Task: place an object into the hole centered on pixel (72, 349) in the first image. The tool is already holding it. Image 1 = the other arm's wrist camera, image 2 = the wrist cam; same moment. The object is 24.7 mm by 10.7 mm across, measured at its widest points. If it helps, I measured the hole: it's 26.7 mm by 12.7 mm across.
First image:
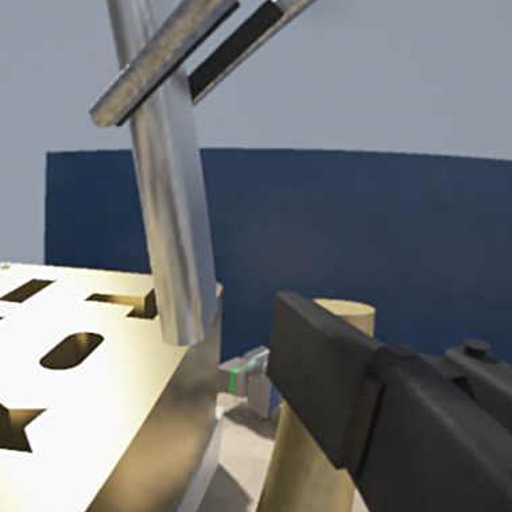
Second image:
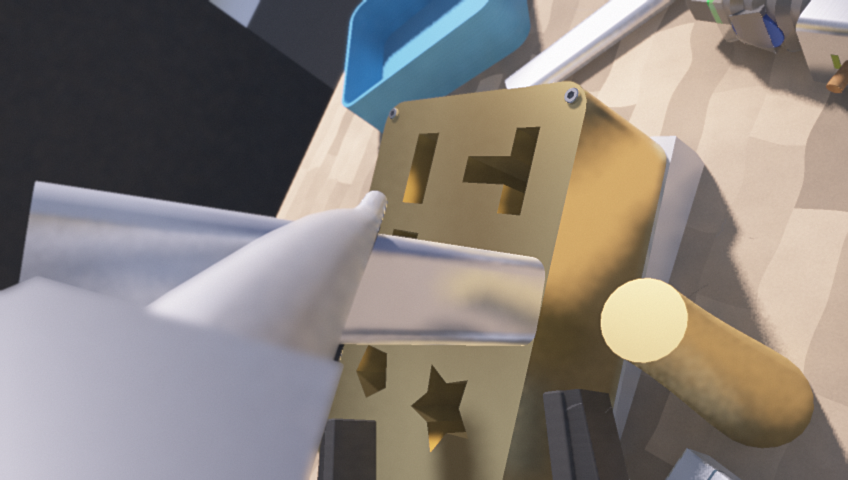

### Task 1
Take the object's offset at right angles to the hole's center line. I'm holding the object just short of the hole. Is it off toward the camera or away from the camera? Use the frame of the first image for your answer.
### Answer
It's off toward the camera.
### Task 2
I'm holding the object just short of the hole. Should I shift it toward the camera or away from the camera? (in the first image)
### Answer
I should shift it away from the camera.
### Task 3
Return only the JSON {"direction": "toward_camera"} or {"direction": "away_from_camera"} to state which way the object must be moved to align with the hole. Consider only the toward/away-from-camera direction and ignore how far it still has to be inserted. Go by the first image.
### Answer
{"direction": "away_from_camera"}
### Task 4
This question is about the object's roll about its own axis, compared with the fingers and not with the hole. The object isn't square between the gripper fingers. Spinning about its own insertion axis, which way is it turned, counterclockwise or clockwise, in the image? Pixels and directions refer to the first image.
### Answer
counterclockwise
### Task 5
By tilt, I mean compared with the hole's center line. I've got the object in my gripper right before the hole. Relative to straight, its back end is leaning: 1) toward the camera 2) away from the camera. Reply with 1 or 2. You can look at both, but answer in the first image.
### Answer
1
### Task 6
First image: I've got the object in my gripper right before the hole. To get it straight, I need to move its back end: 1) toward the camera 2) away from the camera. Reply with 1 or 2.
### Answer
2
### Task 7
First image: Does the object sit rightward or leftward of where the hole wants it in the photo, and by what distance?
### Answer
Rightward, 31.5 mm
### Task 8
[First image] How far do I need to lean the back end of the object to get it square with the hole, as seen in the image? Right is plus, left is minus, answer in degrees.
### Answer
7.1°
